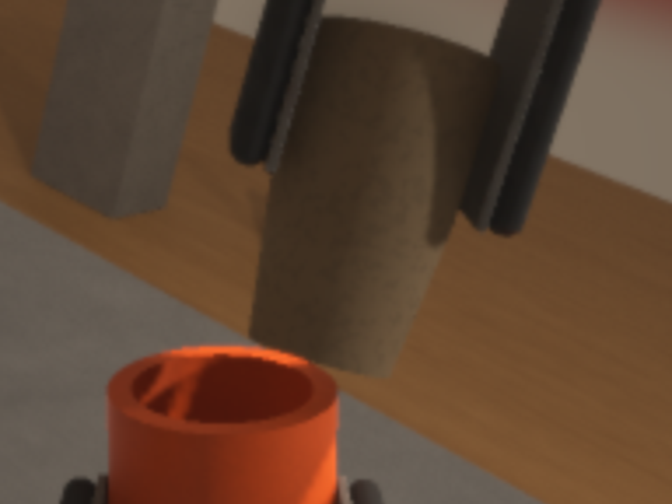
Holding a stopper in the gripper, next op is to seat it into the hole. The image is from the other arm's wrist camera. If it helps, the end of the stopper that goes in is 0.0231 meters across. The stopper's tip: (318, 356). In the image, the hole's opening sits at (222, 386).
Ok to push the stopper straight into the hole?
No. Swing the stopper's rear end 15° to the left and 14° nearer to the camera, pivoting on its tip. Move the stopper 12.0 mm to the left and 3.2 mm further from the camera. Then slide it straight in.

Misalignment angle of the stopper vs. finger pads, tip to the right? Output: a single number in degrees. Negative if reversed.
0
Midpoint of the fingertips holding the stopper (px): (365, 184)
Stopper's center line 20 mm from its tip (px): (361, 199)
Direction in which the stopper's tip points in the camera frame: [-0.26, 0.96, 0.00]
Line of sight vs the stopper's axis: 84°
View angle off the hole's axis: 68°
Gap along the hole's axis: 5.5 mm
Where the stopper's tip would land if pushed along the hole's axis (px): (317, 398)
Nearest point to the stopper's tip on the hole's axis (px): (222, 345)
